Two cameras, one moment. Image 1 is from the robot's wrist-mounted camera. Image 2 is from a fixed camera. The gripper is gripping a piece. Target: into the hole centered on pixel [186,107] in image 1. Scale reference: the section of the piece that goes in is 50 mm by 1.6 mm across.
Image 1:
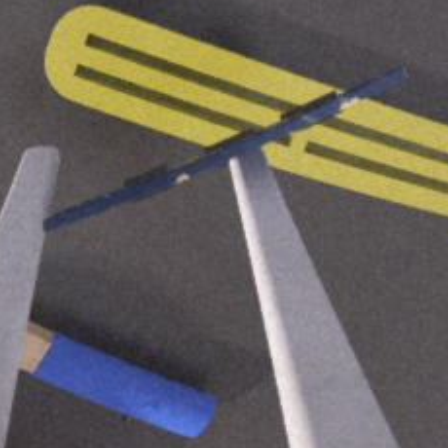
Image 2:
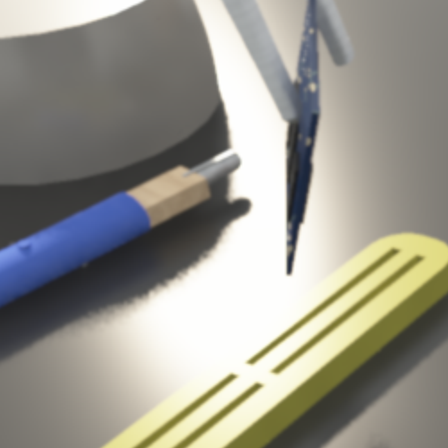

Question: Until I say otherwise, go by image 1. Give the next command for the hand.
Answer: Swing the piece's rear end 18° down in the image, pivoting on its leading end. Roll it 41° clockwise, as seen from its rear end. Move the piece 0.6 mm left and 4.4 mm up in the image. Then slide it straight in.

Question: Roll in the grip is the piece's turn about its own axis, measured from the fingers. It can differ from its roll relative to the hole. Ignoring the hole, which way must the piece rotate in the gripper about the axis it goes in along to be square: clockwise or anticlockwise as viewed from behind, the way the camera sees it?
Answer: clockwise
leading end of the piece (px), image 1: [203, 158]
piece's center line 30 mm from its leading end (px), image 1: [225, 153]
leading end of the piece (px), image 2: [288, 207]
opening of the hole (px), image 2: [326, 303]
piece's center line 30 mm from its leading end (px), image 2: [308, 86]
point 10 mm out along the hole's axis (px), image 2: [319, 265]
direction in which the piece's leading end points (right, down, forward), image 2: [-0.24, 0.80, 0.55]
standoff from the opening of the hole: 24.8 mm
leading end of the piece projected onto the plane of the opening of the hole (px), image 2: [306, 303]
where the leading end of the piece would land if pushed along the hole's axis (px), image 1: [189, 127]

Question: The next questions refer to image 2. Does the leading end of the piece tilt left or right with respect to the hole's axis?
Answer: left

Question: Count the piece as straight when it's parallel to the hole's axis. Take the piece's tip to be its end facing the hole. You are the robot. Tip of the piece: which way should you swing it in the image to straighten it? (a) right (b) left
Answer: a
